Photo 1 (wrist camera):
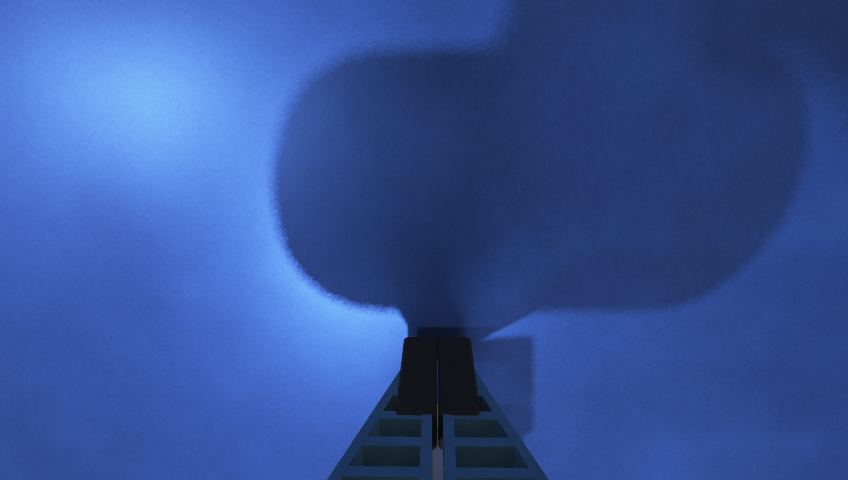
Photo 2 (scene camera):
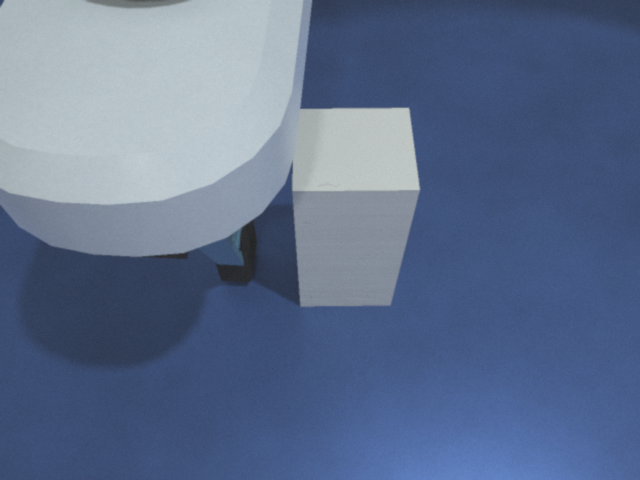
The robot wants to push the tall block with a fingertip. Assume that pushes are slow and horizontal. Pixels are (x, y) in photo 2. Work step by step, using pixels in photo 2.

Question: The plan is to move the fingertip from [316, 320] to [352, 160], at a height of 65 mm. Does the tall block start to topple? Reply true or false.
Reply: Center of mass: [348, 219]
The push is 65 mm up, and the edge of the base is 15 mm past the center of mass.
Tipping takes table friction over about 0.2, and most tables have more.
Answer: true
